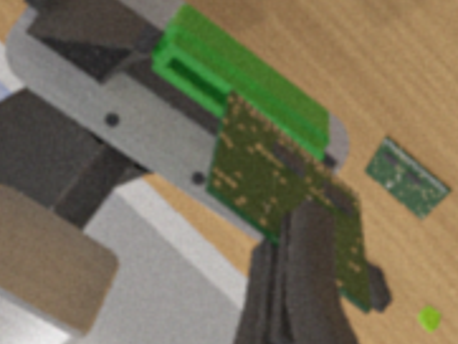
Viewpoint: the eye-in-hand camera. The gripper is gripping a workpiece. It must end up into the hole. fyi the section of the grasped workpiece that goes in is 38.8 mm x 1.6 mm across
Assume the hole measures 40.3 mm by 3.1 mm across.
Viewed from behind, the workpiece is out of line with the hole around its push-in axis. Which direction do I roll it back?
Counterclockwise
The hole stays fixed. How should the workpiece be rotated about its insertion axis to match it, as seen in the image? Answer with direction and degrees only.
counterclockwise 3 degrees
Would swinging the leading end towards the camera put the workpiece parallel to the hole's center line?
Yes
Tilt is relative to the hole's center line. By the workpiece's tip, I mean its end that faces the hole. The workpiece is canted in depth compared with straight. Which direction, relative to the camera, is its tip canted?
Away from the camera
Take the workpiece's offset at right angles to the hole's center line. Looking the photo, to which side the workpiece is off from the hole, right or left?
Right
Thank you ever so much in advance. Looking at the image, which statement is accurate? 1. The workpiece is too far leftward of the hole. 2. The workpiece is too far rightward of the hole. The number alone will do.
2
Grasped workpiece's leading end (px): (295, 145)
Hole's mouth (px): (240, 113)
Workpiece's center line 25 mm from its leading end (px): (293, 196)
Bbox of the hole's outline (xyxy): [166, 56, 310, 165]
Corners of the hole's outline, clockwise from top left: (173, 56), (310, 157), (302, 165), (166, 66)
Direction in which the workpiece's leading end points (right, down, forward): [-0.02, -0.49, 0.87]
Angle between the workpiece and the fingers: 4°
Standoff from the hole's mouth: 13 mm
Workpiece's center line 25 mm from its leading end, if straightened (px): (291, 200)
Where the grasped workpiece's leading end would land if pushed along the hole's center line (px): (297, 121)
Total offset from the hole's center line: 14 mm
